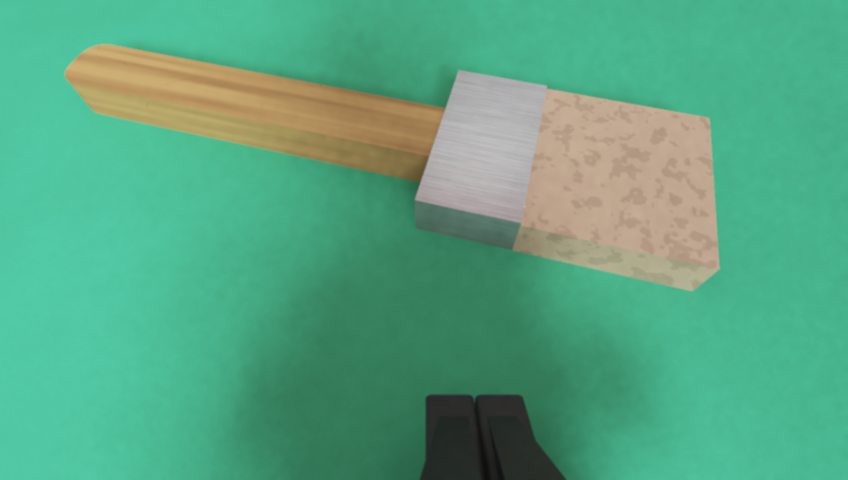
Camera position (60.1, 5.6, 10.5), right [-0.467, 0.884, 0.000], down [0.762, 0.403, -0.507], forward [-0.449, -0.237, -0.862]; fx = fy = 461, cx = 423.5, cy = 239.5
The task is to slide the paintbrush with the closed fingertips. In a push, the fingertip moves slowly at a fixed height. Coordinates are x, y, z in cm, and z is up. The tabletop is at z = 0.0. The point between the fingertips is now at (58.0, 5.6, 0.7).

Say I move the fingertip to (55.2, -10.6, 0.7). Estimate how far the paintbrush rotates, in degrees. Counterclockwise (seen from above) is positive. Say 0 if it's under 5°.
0
